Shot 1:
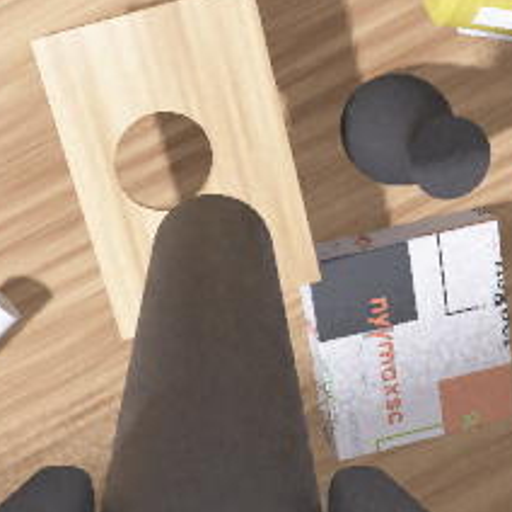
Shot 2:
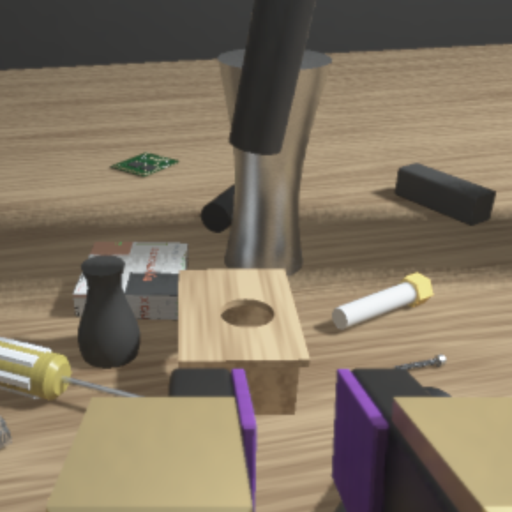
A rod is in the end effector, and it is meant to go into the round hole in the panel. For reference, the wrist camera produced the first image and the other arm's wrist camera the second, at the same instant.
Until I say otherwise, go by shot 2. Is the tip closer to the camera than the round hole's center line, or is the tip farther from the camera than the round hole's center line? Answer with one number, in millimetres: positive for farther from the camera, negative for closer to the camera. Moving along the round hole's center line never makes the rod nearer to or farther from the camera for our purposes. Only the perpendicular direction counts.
0.0
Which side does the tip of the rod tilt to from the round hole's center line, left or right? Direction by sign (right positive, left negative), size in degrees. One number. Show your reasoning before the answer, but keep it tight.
Tip at (255, 144)
50 mm back along its center line: (283, 7)
If it were straight, that would be at (261, 5)
The difference has a component of 22.4 px right
At about 2.87 px/mm, that's 22.4 / 2.87 = 7.8 mm
Its back end leans asin(7.8 / 50) = 9° that way, so its tip points left
Answer: -9
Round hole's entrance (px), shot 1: (164, 161)
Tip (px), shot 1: (213, 252)
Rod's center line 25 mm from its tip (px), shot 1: (212, 301)
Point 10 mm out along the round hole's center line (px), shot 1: (169, 170)
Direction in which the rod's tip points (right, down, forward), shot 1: [-0.02, -0.28, 0.96]
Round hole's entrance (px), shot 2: (247, 312)
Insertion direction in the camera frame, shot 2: [0.00, 0.86, 0.51]
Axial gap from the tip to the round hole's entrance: 77.3 mm
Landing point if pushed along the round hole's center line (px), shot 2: (247, 312)
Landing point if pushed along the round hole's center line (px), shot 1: (163, 162)
